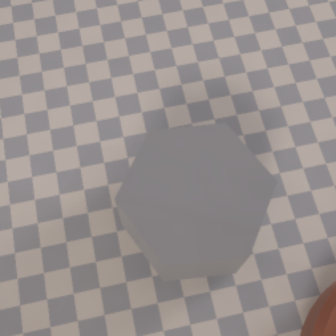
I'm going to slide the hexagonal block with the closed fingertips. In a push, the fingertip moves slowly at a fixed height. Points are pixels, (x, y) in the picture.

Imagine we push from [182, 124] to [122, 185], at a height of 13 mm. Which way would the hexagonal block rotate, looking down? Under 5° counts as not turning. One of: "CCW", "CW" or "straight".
CCW
